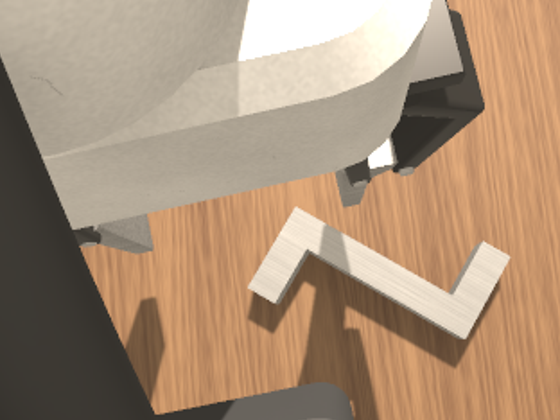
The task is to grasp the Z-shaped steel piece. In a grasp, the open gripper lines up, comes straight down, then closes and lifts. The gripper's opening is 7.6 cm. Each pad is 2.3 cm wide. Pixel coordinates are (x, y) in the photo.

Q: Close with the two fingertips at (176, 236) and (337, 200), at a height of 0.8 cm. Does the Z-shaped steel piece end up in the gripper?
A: No.
